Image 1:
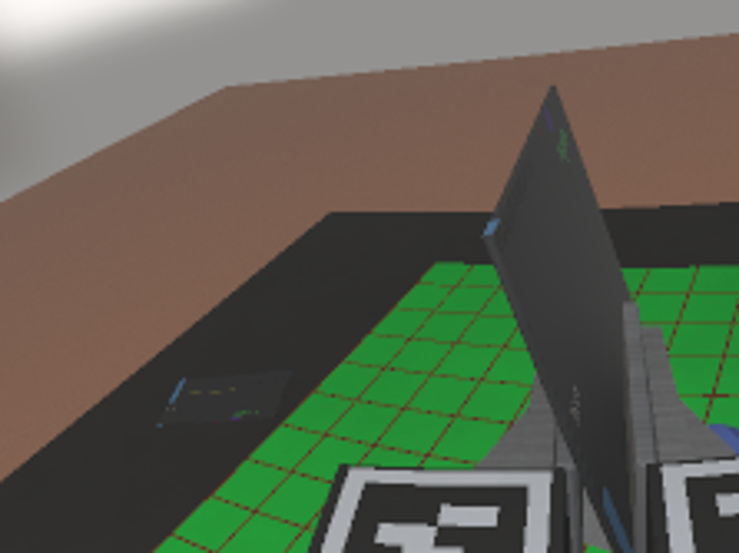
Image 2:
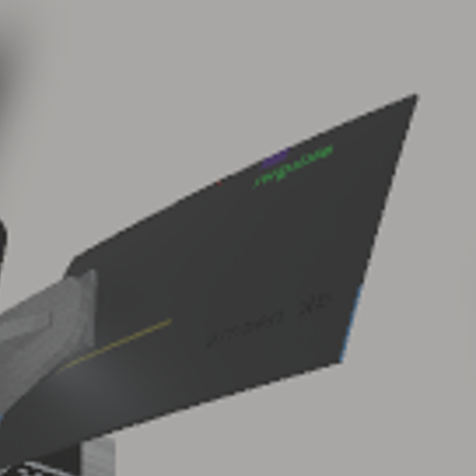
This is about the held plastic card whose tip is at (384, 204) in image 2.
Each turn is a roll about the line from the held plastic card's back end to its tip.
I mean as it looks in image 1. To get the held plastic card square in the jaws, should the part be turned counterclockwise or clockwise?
Clockwise
